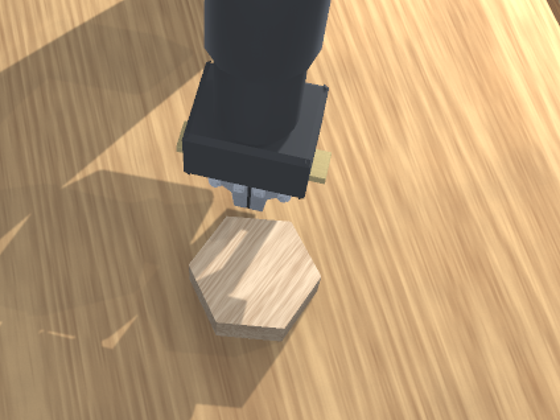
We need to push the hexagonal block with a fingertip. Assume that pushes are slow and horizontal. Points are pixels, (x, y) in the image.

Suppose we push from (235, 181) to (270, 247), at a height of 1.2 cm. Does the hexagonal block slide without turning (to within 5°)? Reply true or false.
false
